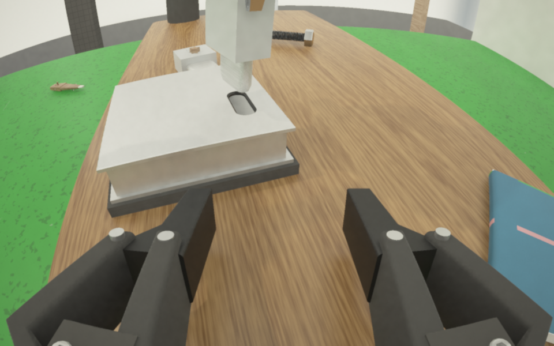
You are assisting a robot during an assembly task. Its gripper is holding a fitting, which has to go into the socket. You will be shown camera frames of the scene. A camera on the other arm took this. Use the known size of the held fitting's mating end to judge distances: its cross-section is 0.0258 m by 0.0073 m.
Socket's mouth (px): (240, 102)
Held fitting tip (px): (235, 84)
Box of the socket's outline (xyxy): [228, 91, 254, 114]
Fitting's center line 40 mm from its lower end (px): (237, 8)
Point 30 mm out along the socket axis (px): (238, 48)
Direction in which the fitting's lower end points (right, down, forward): [-0.09, 0.75, 0.66]
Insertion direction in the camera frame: [-0.02, 0.76, 0.65]
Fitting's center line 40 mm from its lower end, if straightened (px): (231, 8)
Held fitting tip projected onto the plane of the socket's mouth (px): (236, 100)
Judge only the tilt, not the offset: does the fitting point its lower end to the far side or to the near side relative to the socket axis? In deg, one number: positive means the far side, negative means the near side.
1.2
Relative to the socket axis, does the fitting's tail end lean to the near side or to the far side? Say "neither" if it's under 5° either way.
neither
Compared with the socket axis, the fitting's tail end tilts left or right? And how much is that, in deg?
Right, 3.8°
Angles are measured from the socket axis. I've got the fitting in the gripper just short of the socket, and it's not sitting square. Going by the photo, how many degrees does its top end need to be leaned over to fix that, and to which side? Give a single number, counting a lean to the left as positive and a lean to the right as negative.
3.8°
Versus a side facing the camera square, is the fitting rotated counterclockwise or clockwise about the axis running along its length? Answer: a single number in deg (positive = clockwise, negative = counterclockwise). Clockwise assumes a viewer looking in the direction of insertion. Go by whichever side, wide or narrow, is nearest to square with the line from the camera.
-28.6
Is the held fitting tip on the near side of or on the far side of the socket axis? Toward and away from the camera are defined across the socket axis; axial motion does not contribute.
Far side
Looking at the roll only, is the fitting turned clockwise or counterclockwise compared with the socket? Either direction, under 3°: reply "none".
Counterclockwise
